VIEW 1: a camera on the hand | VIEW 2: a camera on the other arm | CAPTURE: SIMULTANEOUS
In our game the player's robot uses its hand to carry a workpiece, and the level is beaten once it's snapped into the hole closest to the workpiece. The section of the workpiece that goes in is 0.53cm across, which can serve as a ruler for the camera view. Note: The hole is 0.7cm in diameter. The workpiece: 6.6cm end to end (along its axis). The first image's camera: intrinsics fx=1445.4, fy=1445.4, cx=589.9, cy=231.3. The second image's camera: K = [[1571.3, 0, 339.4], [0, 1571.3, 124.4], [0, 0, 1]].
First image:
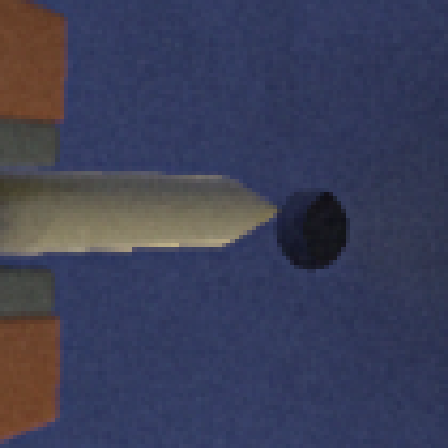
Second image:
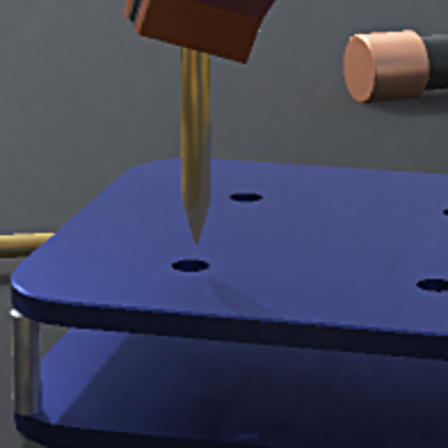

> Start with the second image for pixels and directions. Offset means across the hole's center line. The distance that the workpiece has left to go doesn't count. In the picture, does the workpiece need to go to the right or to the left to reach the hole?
It needs to go to the left.
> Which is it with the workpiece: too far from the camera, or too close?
Too close to the camera, 1.4 mm.
